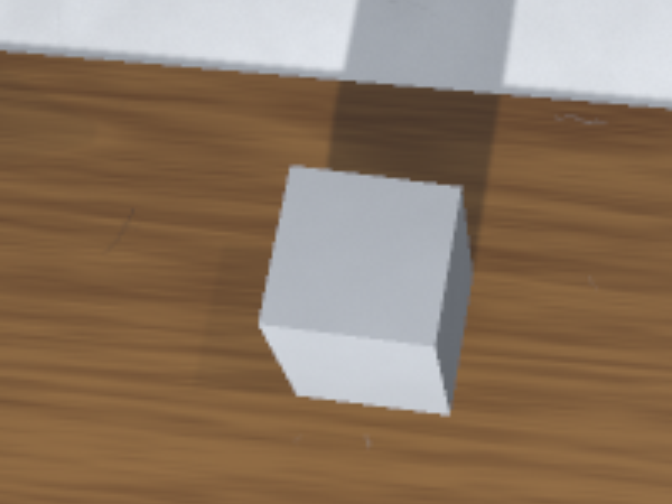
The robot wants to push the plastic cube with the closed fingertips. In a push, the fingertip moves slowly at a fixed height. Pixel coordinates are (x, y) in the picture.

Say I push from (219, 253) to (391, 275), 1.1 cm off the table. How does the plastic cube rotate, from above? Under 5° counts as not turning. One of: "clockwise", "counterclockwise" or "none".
clockwise

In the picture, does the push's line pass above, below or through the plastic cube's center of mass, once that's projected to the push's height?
Above it

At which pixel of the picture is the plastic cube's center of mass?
(374, 297)
